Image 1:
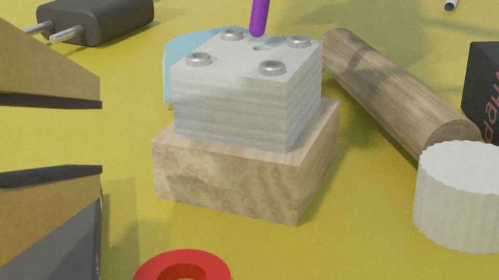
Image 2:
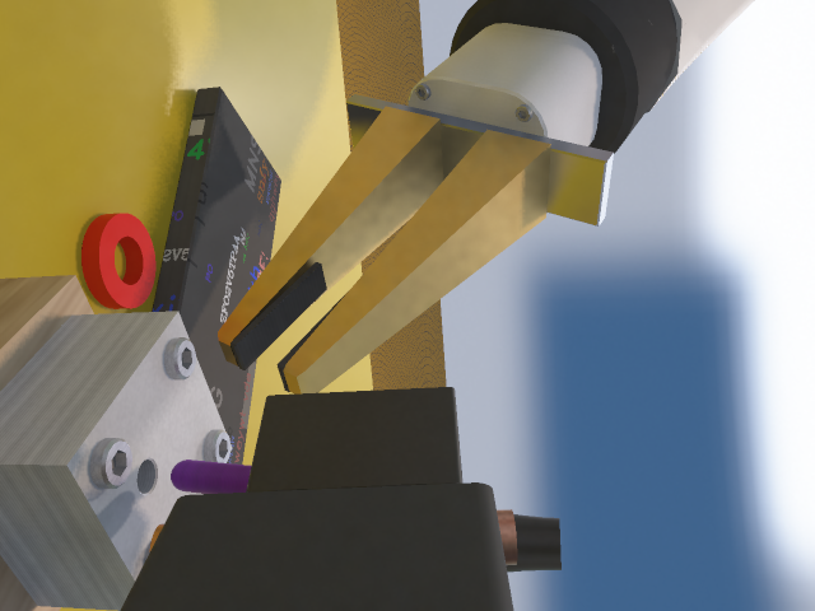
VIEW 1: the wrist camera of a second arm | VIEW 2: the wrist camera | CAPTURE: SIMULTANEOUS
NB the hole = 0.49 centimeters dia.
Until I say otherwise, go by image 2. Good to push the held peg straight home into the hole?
No. Swing the held peg's tail end 4.1 deg toward the top of the picture and 12.2 deg further from the camera, pivoting on its tip. Shift the held peg 1.9 mm nearer to the camera. Then push it straight in.
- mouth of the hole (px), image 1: [261, 47]
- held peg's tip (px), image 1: [255, 37]
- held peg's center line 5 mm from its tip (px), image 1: [258, 19]
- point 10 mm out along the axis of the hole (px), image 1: [261, 12]
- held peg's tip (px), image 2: [175, 474]
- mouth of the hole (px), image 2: [147, 476]
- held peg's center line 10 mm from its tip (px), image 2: [229, 480]
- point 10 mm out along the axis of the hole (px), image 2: [210, 477]
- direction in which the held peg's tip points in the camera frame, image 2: [-0.91, 0.02, 0.41]
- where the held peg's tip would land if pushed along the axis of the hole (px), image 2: [155, 473]
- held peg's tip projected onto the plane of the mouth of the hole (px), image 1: [255, 49]

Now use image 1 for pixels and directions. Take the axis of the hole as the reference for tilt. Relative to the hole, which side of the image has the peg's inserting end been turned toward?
Left

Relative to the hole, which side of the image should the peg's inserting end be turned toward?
Right
